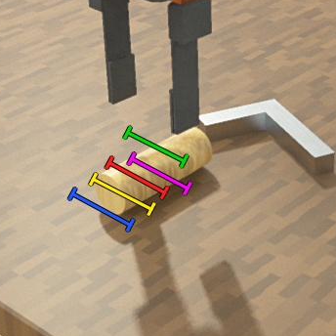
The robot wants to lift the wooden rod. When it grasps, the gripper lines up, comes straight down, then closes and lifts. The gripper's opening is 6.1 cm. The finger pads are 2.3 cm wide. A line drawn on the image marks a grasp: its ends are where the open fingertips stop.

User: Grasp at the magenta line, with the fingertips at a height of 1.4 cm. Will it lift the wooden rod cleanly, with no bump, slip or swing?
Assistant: Yes.
